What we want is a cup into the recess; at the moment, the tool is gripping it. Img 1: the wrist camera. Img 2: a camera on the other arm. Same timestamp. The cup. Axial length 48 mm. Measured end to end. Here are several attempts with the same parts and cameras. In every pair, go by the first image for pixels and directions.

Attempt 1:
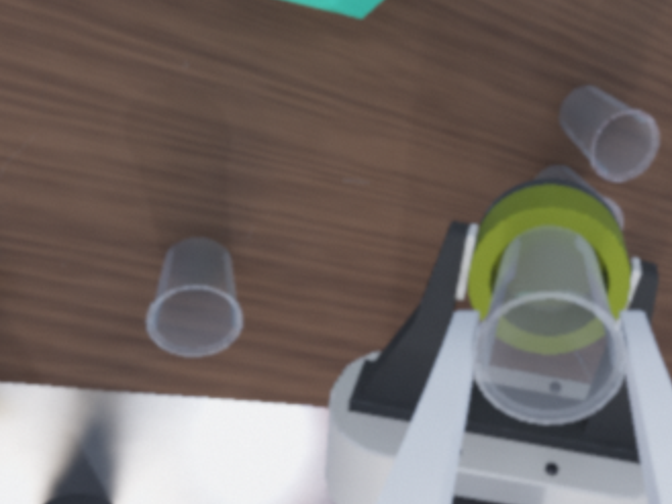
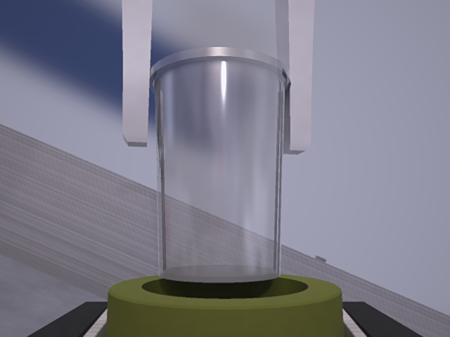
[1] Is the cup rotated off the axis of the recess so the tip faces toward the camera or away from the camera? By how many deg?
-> 0.0 degrees

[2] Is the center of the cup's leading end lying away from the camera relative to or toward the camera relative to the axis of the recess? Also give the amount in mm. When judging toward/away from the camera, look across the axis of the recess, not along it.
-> Toward, 6 mm

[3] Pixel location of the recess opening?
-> [549, 284]

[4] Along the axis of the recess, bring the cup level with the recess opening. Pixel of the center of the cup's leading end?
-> [549, 268]

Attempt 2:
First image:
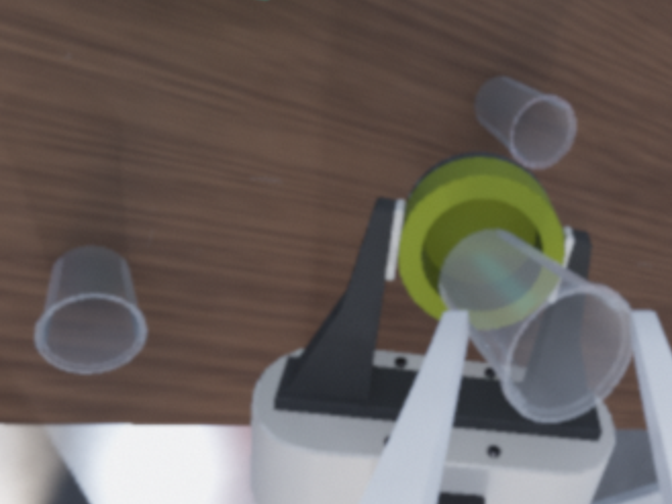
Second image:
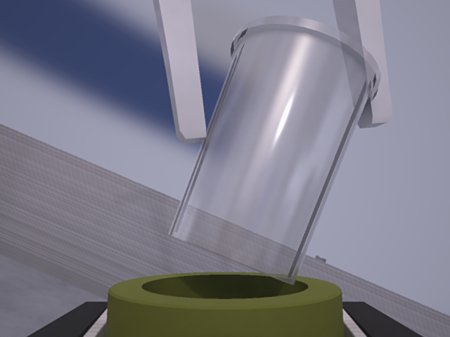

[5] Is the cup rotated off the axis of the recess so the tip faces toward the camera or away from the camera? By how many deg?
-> Toward, 3.8 degrees

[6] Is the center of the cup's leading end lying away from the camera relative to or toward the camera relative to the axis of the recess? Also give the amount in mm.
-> Away, 3 mm

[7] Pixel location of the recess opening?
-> [483, 256]

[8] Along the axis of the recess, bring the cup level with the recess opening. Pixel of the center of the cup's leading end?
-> [484, 267]

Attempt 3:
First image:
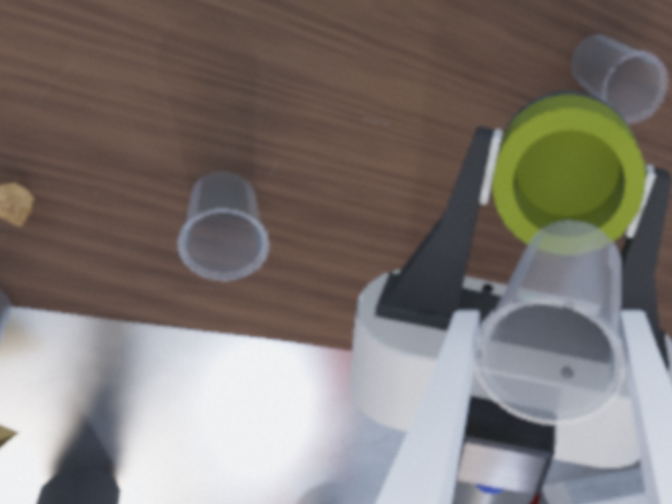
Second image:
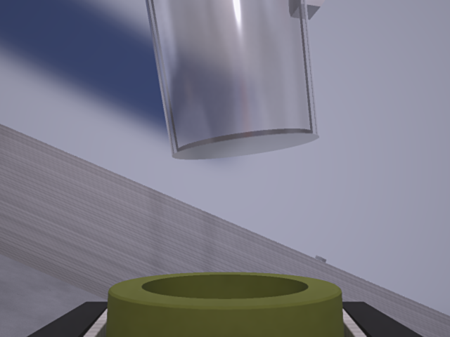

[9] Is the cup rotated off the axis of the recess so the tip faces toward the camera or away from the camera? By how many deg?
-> Toward, 3.0 degrees

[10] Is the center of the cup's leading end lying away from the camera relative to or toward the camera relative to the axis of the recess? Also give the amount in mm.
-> Away, 15 mm

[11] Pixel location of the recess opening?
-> [569, 185]

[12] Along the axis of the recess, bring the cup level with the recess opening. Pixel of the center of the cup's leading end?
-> [569, 228]

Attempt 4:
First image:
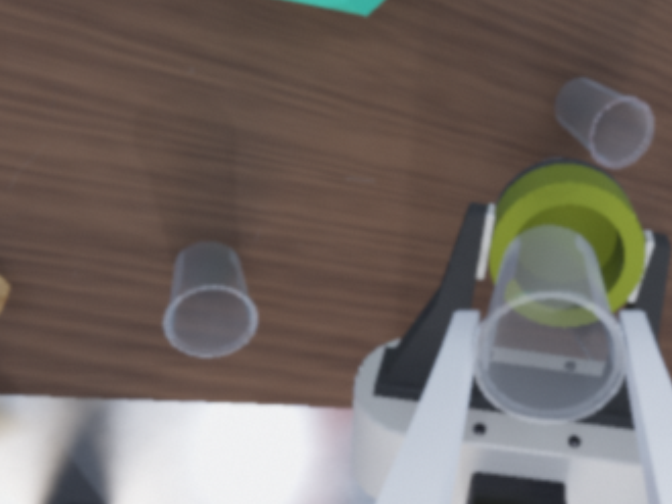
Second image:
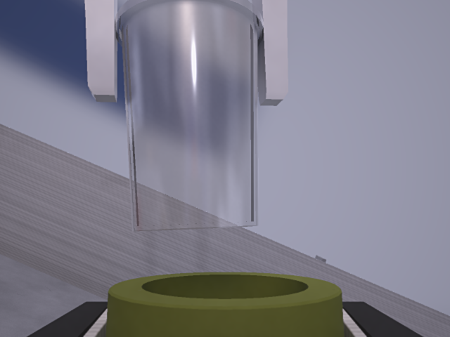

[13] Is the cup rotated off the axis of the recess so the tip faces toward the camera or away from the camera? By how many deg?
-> Toward, 0.4 degrees

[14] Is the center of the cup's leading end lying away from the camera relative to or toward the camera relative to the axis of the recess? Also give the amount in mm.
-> Toward, 3 mm

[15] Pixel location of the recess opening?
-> [567, 258]

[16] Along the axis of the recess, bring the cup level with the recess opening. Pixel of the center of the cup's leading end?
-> [547, 253]

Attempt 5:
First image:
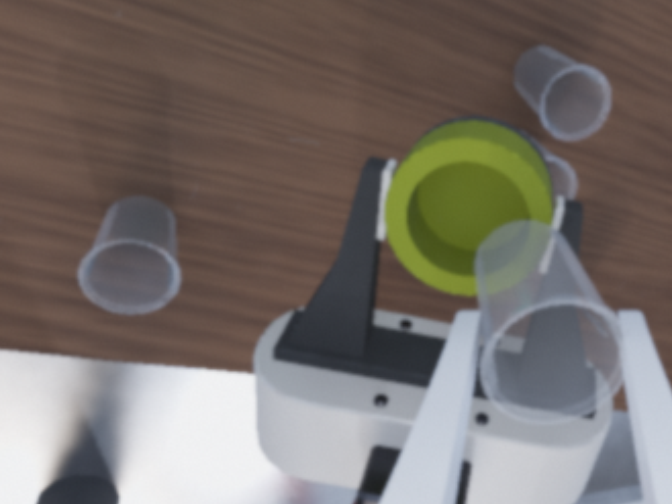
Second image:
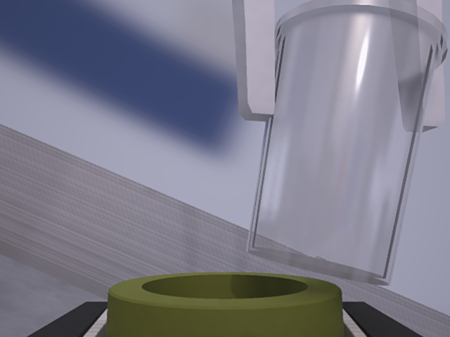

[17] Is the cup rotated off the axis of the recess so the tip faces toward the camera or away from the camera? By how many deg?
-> Toward, 2.2 degrees

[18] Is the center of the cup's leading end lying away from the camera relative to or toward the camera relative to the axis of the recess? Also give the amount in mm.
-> Away, 8 mm

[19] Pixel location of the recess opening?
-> [468, 221]

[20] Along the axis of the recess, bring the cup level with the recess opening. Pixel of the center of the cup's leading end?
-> [523, 257]
